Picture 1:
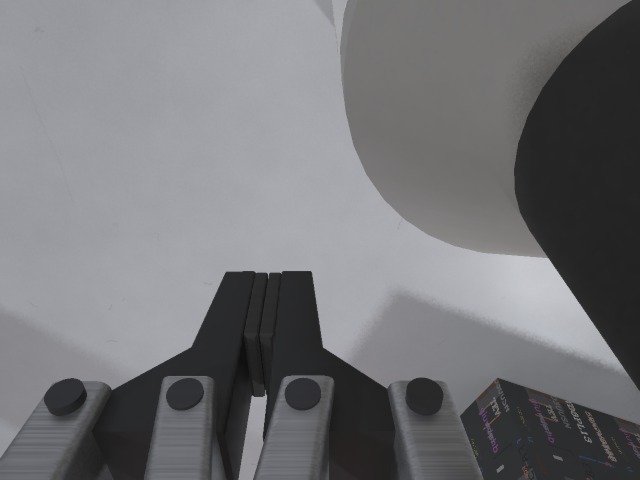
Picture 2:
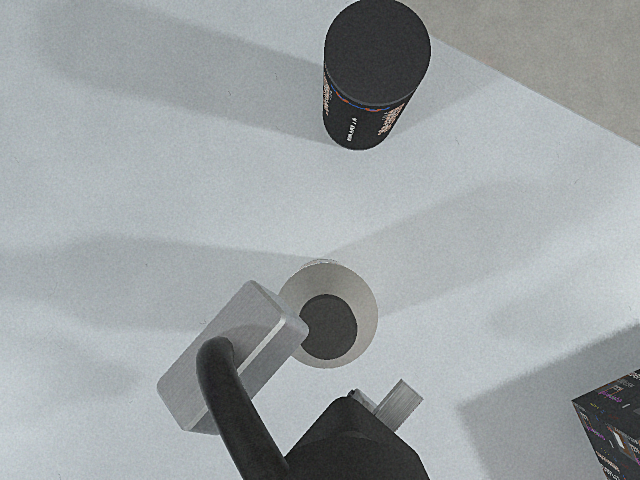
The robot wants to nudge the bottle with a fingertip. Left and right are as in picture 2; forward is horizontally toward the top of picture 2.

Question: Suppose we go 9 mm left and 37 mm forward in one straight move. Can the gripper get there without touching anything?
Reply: No
